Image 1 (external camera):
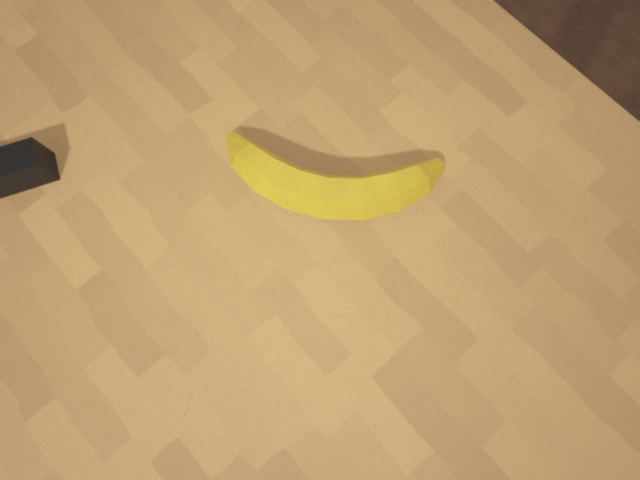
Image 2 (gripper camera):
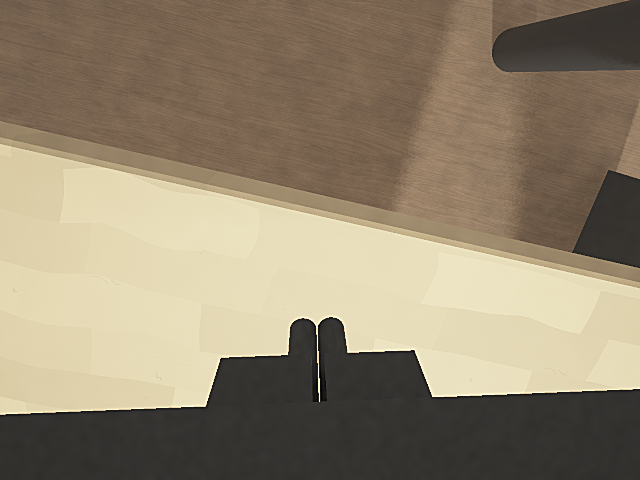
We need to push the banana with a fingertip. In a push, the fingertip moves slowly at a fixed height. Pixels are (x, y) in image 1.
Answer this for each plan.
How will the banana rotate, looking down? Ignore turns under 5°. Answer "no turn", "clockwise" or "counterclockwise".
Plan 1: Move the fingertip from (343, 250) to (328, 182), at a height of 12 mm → no turn
